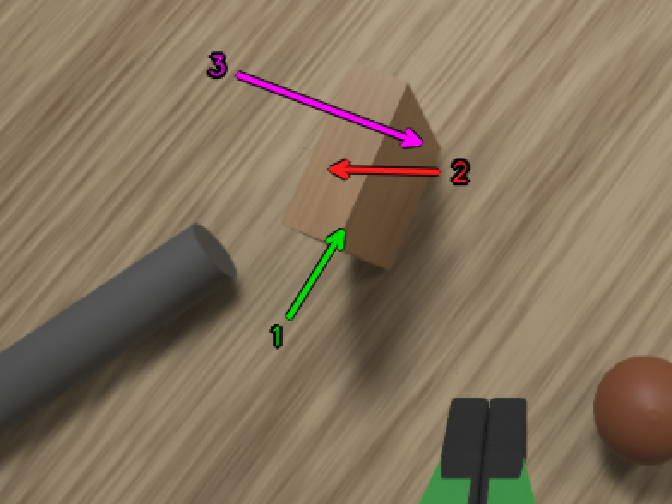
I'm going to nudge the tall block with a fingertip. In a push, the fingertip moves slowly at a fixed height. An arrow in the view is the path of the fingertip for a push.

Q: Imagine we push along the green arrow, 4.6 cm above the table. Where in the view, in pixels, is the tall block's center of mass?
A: (374, 179)

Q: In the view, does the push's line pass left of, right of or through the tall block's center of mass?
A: Through it

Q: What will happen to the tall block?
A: It slides along with almost no turn.
